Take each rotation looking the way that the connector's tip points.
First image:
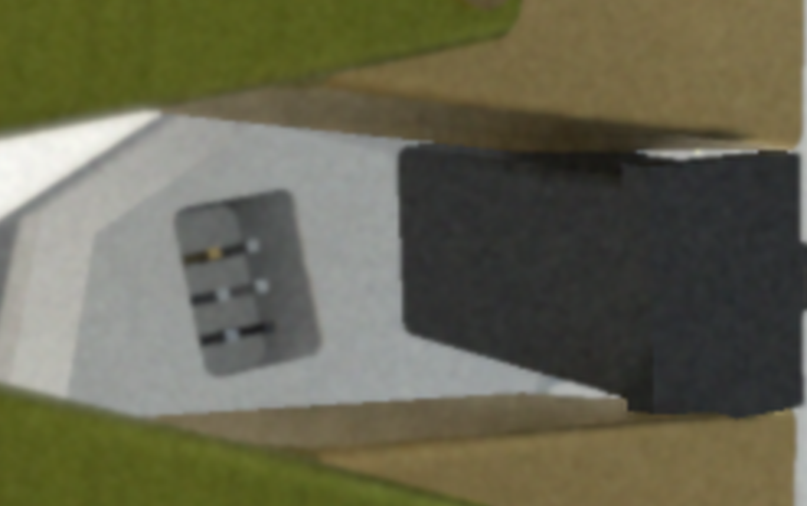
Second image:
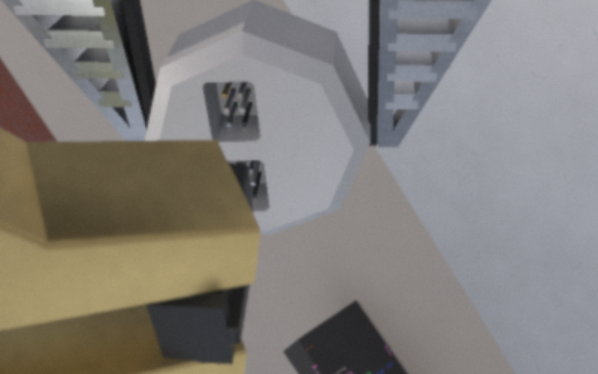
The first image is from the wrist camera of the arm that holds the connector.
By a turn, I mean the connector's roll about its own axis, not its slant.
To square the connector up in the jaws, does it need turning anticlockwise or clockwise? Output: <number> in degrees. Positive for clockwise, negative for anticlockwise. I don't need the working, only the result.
+7
